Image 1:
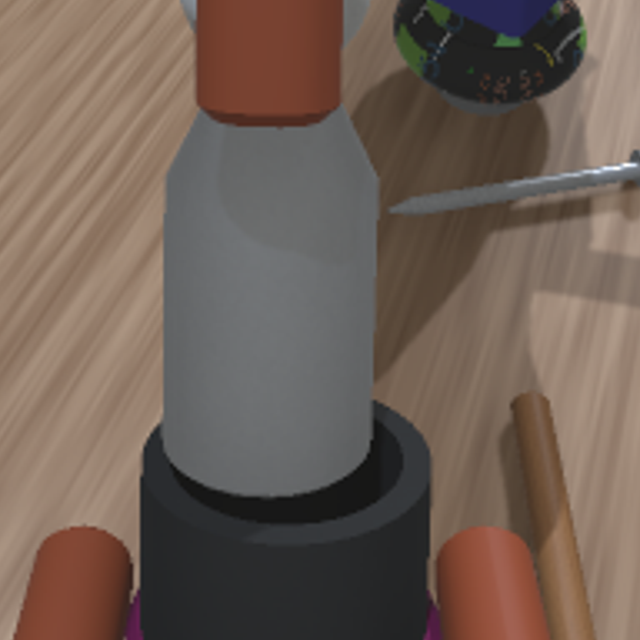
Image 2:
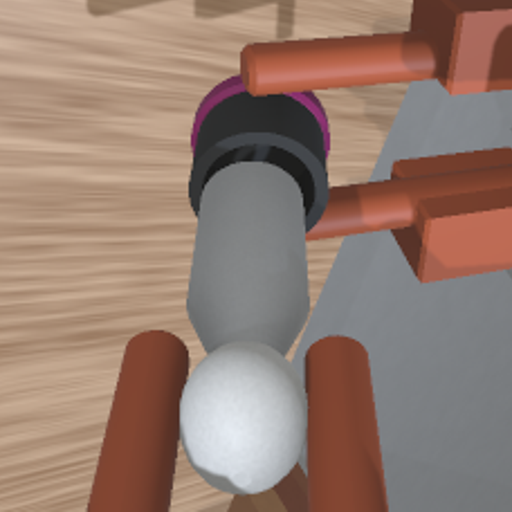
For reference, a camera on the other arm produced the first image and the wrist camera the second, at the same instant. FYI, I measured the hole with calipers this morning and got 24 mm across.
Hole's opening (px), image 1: (286, 452)
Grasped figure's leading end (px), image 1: (266, 438)
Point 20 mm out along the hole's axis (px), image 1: (290, 265)
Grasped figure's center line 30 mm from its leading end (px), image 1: (272, 157)
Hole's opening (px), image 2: (258, 192)
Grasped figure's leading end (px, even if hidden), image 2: (252, 202)
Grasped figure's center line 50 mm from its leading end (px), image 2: (243, 425)
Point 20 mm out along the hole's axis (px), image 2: (256, 261)
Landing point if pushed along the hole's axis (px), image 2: (252, 200)
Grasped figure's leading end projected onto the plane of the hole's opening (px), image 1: (266, 445)
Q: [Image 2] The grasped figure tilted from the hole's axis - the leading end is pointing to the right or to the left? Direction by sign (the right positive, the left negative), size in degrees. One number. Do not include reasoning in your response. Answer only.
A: -0.4
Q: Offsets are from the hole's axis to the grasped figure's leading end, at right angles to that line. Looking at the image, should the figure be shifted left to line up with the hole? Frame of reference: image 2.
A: No
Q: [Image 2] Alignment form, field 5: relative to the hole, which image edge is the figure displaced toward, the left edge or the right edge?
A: Left edge
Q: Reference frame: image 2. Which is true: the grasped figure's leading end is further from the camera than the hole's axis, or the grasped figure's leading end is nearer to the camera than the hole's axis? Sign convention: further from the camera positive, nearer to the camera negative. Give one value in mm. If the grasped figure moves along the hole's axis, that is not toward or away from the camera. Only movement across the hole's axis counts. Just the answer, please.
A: 2
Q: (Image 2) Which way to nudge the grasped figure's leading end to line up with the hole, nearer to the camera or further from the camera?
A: Nearer
